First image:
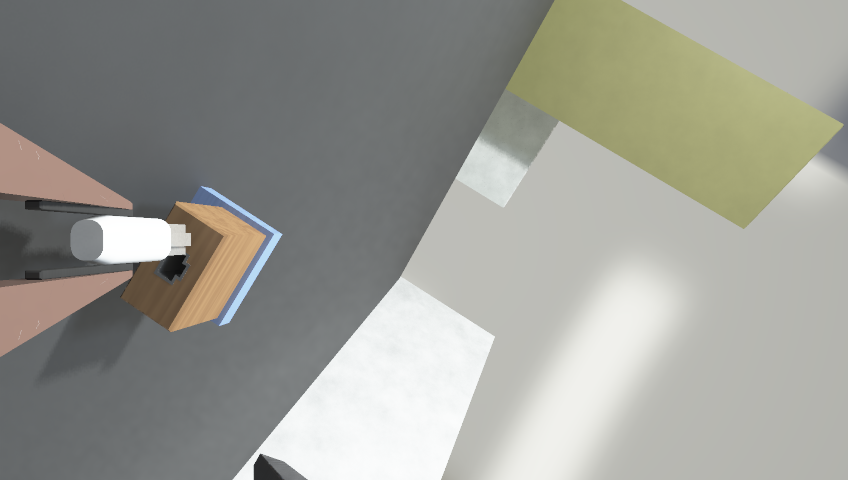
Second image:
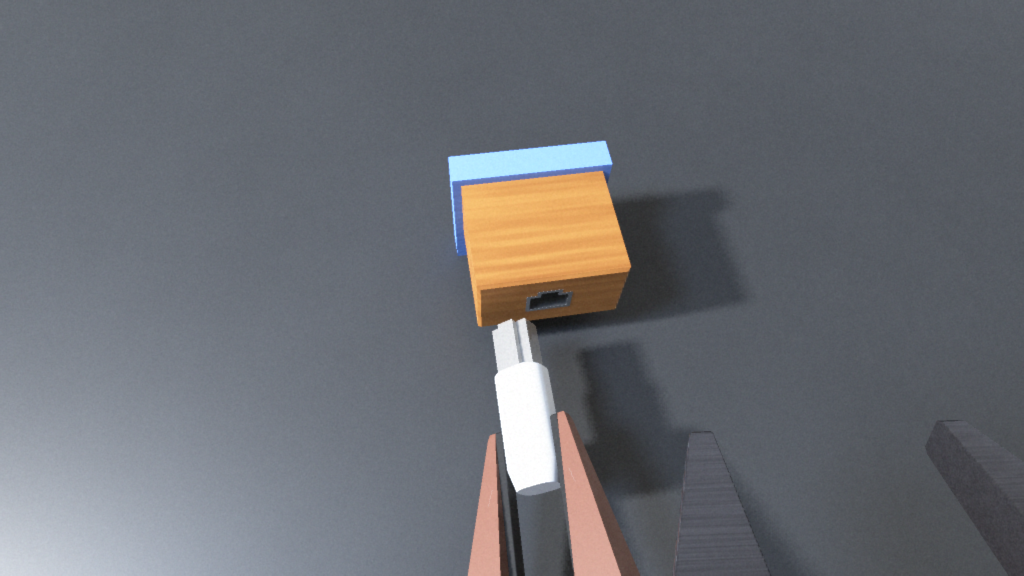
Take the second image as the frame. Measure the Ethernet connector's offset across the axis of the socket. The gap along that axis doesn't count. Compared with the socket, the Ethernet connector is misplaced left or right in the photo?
Left

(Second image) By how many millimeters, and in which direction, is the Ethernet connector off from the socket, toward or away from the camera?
2.8 mm toward the camera

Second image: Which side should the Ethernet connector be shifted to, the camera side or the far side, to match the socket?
The far side, 2.8 mm.

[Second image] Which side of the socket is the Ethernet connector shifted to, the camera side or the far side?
The camera side, 2.8 mm.

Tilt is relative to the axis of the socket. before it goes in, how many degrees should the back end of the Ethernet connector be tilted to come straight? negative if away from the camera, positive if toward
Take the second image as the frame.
-2°

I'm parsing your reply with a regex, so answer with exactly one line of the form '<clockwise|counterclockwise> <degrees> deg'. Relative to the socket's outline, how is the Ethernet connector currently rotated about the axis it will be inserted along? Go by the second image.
counterclockwise 32 deg

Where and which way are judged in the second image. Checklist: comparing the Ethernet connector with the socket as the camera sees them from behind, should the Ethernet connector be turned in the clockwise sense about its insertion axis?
Yes
